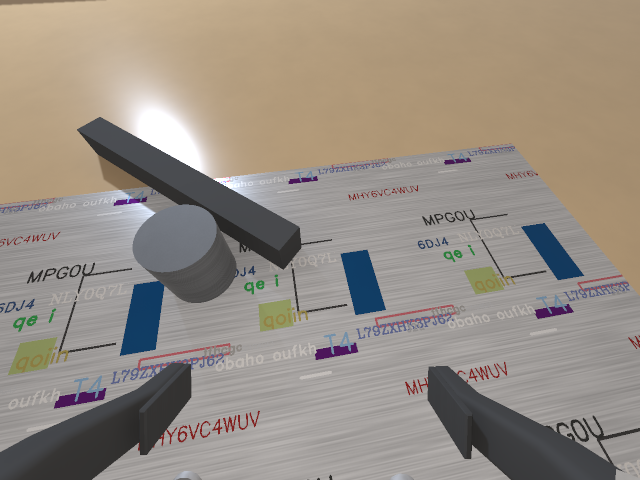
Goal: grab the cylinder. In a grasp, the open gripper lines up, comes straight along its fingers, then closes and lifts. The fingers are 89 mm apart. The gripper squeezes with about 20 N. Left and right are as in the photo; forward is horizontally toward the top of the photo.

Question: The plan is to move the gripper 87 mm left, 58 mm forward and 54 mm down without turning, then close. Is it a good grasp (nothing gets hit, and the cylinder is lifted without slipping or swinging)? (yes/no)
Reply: no

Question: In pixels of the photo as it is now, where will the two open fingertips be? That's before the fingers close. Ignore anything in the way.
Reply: (112, 290) and (248, 291)

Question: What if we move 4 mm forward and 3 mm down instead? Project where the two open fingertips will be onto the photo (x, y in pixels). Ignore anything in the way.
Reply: (197, 370) and (422, 372)

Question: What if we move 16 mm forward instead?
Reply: (201, 336) and (419, 338)

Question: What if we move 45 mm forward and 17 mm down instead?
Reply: (226, 286) and (398, 288)

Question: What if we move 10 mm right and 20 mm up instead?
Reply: (198, 372) and (477, 375)

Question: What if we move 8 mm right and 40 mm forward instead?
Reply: (230, 283) and (426, 285)

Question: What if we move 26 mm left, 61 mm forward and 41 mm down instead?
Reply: (199, 278) and (343, 279)

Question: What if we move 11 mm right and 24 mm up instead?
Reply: (198, 370) and (489, 374)

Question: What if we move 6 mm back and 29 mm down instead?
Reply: (213, 403) and (409, 405)
